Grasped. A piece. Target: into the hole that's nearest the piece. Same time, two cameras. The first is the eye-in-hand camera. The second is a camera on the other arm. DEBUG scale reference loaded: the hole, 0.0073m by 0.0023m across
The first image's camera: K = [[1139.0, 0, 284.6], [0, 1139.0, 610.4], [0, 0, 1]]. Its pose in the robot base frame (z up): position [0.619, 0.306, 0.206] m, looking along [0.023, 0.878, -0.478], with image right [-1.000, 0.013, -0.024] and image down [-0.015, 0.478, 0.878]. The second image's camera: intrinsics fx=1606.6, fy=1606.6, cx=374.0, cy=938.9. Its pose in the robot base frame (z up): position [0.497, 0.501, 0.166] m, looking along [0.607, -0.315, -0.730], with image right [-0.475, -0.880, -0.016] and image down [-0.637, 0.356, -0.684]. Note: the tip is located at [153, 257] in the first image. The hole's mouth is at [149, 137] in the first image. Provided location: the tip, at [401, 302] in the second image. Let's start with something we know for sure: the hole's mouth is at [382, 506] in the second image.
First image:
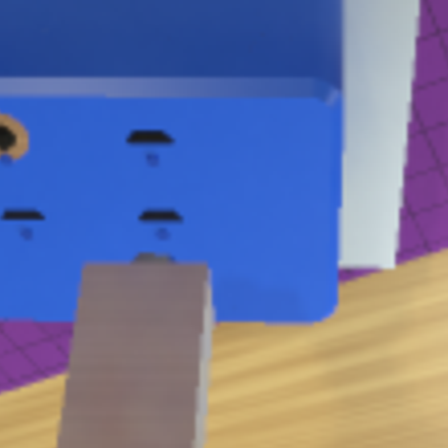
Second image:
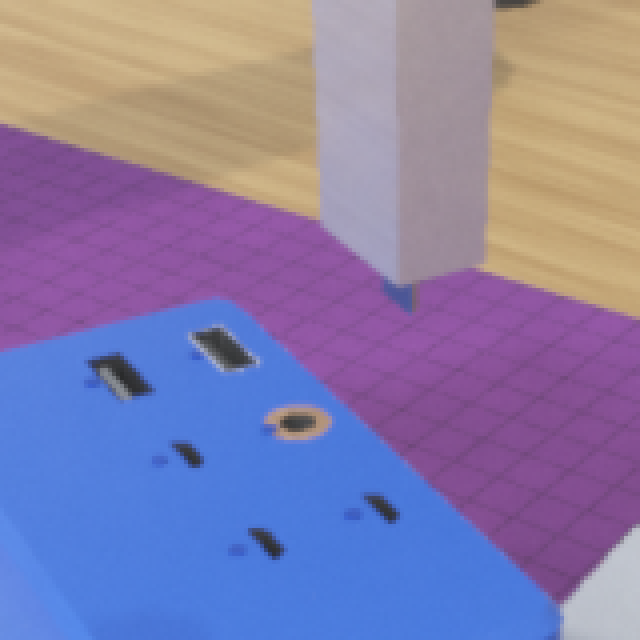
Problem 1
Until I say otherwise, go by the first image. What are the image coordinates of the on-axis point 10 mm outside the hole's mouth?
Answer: [144, 184]
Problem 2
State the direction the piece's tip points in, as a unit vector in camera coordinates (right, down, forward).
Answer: [0.02, -0.88, 0.48]
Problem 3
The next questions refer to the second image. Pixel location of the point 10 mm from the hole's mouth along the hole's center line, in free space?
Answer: [381, 429]
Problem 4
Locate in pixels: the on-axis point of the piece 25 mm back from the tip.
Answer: [401, 44]
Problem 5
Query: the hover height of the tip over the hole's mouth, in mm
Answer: 26 mm
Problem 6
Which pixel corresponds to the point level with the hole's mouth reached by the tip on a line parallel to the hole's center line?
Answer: [402, 515]
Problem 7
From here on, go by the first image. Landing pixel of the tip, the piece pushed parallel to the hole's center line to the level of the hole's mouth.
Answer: [167, 131]
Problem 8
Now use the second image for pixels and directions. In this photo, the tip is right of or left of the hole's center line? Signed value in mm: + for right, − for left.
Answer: 2
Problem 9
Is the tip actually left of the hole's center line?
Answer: No
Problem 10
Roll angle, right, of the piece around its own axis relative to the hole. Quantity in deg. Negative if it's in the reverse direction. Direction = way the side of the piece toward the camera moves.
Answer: 0.2
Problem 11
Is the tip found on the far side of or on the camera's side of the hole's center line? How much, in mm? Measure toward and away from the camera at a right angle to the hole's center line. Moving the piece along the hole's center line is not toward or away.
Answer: Camera's side, 2 mm
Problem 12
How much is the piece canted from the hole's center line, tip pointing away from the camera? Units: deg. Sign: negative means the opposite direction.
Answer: 0.0
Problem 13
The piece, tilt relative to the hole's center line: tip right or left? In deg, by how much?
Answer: 0.0 degrees
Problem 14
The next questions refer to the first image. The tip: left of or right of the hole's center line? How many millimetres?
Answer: Right, 3 mm
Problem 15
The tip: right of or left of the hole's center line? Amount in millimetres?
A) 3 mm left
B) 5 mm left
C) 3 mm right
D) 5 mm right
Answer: C
